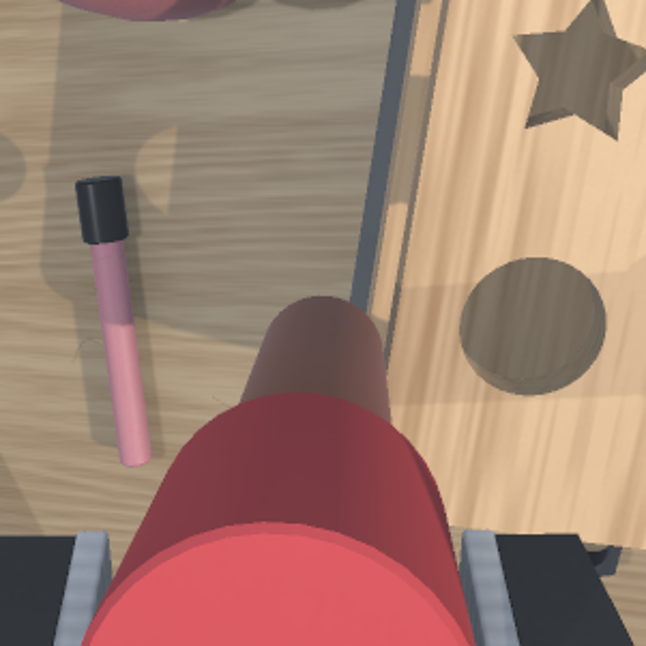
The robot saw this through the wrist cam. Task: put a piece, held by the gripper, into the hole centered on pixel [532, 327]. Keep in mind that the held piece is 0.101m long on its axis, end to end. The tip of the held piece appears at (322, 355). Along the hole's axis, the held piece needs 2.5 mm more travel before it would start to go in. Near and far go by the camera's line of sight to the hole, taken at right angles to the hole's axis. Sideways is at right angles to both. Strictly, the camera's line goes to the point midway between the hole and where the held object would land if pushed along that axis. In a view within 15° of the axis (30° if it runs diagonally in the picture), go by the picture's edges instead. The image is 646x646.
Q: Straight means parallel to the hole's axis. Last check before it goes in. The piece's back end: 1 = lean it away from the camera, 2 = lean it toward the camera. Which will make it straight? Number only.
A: 1

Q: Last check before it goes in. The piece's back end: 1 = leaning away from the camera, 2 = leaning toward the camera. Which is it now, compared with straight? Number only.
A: 2

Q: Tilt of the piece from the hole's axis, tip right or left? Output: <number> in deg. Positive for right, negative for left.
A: 1

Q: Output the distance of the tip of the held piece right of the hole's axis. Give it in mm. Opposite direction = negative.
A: -30

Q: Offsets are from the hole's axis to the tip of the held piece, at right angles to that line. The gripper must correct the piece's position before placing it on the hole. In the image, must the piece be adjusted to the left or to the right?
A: To the right

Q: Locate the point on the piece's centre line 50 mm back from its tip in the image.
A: (309, 462)

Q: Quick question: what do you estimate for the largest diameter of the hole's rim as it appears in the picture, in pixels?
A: 148 px

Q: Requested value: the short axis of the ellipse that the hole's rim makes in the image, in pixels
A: 136 px

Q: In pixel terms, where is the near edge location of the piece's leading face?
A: (301, 299)

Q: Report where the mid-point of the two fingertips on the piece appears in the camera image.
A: (285, 577)

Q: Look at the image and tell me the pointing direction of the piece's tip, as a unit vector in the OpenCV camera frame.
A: [0.07, -0.10, 0.99]

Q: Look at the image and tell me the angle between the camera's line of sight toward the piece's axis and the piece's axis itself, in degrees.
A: 12°

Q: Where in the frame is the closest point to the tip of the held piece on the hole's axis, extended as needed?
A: (536, 333)

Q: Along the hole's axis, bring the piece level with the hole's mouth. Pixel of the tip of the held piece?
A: (321, 349)

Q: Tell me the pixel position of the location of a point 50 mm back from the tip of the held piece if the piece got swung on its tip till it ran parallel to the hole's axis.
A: (341, 533)

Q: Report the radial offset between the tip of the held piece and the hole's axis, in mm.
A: 31 mm
